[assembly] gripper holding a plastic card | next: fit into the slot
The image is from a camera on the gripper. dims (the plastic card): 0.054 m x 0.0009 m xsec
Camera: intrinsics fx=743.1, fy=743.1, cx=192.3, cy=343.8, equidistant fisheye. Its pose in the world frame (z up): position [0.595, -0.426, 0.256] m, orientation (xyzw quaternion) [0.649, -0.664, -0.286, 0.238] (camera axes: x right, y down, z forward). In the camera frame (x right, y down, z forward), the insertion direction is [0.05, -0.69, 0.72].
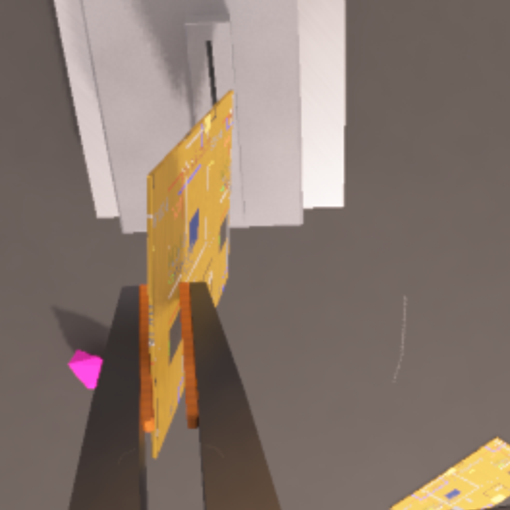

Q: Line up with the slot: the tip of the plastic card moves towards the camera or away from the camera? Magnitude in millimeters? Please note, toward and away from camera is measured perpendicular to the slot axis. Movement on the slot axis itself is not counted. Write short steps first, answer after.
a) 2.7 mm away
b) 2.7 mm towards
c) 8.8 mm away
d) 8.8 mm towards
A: Tip at (229, 186), slot at (216, 129)
Gap along the axis ≈ 17.0 mm
Pushed straight in, it lands at (229, 156)
Its miss has a component of 26.6 px away from the camera
Scale that way ≈ 3.03 px/mm
Offset = 26.6 / 3.03 = 8.8 mm
=> d
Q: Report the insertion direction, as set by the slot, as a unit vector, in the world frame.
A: [0.00, 0.00, -1.00]
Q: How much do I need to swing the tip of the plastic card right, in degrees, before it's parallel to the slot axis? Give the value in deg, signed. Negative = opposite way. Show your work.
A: Tip at (229, 186)
50 mm back along its center line: (193, 253)
If it were straight, that would be at (225, 305)
The difference has a component of 34.4 px left
At about 4.65 px/mm, that's 34.4 / 4.65 = 7.4 mm
Its tail end leans asin(7.4 / 50) = 9° that way, so its tip points right
=> -9
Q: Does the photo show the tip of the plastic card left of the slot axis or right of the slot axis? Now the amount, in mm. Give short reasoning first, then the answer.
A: Tip at (229, 186), slot at (216, 129)
Gap along the axis ≈ 17.0 mm
Pushed straight in, it lands at (229, 156)
Its miss has a component of 14.2 px right
Scale that way ≈ 3.48 px/mm
Offset = 14.2 / 3.48 = 4.1 mm
=> right, 4.1 mm
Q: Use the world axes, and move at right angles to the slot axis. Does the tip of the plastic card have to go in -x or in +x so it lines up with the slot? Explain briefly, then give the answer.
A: Move right ≈ -4.1 mm, along [-0.06, -1.00, 0.00]
Move away from the camera ≈ -8.8 mm, along [-1.00, 0.06, 0.00]
x: -4.1 × -0.06 + -8.8 × -1.0 = 9.0 mm
=> +x
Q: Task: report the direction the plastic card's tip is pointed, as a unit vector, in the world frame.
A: [-0.26, -0.13, -0.96]
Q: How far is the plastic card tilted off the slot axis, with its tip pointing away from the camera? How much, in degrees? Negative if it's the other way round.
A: 14
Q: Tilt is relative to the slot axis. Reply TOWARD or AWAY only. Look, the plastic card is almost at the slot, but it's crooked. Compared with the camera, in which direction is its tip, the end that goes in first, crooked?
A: AWAY
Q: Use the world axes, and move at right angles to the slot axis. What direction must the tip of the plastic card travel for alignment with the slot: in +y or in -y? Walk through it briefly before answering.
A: Move right ≈ -4.1 mm, along [-0.06, -1.00, 0.00]
Move away from the camera ≈ -8.8 mm, along [-1.00, 0.06, 0.00]
y: -4.1 × -1.0 + -8.8 × 0.06 = 3.6 mm
=> +y
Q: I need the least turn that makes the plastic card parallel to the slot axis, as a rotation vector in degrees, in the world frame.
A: [8, -15, 0]
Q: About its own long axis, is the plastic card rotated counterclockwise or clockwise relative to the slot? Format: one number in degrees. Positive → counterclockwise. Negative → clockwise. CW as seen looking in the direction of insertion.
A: -4
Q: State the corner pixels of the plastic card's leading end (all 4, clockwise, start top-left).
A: (229, 94), (233, 94), (227, 272), (224, 272)
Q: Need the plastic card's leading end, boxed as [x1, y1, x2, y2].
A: [224, 94, 233, 272]
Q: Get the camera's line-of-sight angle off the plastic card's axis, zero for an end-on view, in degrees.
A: 19°
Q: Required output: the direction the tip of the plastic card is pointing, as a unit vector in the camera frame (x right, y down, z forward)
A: [0.20, -0.47, 0.86]
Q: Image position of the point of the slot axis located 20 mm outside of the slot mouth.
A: (214, 163)
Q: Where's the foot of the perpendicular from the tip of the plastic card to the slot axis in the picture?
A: (215, 158)
